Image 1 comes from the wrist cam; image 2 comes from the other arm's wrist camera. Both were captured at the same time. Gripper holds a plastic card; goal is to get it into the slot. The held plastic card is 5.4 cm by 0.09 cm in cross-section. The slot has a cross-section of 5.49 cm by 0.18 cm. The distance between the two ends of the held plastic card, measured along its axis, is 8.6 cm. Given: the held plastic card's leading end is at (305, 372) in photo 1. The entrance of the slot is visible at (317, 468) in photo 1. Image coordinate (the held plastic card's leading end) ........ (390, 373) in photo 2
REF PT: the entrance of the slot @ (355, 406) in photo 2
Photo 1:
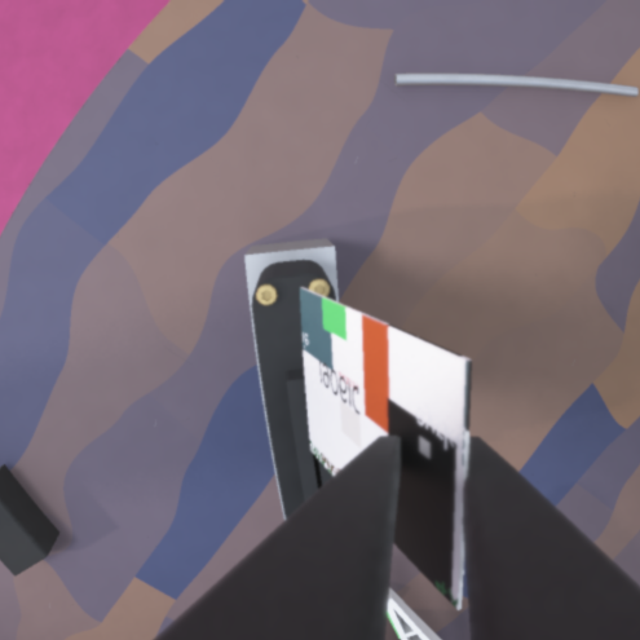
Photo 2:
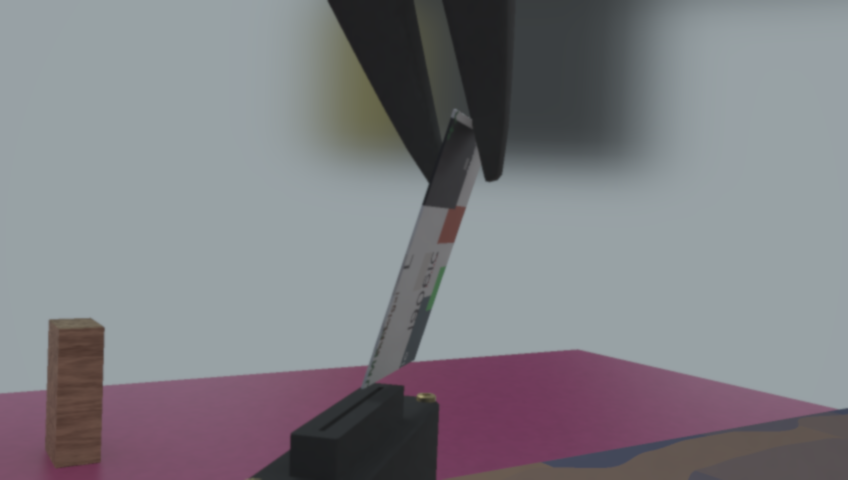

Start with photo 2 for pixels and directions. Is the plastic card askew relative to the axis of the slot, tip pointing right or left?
left

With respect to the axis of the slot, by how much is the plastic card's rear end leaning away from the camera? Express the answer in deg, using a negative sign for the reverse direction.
-5

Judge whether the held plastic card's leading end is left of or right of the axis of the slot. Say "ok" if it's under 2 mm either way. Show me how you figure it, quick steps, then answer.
Tip at (390, 373), slot at (355, 406)
Gap along the axis ≈ 3.0 mm
Pushed straight in, it lands at (389, 382)
Its miss has a component of 33.7 px right
Scale that way ≈ 3.27 px/mm
Offset = 33.7 / 3.27 = 10.3 mm
Answer: right

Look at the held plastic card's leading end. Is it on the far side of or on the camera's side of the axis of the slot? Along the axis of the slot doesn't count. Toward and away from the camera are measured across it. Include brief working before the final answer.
Photo 2: tip at (390, 373), slot at (355, 406)
Photo 1: tip at (305, 372), slot at (317, 468)
Let g be the gap along the axis, d the offset away from photo 2's camera, and s the offset to the right in photo 2
s ≈ 10.3 mm
In photo 2 it looks 10.9 mm out along the axis: 0.97 g + 0.24 d - 0.01 s = 10.9
In photo 1 it looks -29.9 mm out along the axis: 0.48 g - 0.84 d - 0.24 s = -29.9
Solving: g = 2.9 mm, d = 34.3 mm
Answer: far side

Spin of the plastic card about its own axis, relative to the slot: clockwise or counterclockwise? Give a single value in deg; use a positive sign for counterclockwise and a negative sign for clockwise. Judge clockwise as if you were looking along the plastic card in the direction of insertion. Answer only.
-3
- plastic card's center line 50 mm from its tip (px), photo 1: (375, 431)
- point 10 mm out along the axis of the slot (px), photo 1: (319, 482)
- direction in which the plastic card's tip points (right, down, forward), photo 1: [-0.54, -0.27, 0.80]
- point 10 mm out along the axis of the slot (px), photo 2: (356, 371)
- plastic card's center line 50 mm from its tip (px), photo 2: (438, 228)
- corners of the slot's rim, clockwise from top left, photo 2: (318, 429), (378, 387), (383, 387), (325, 430)
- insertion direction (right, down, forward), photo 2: [-0.04, 1.00, 0.03]
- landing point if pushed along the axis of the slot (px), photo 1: (305, 369)
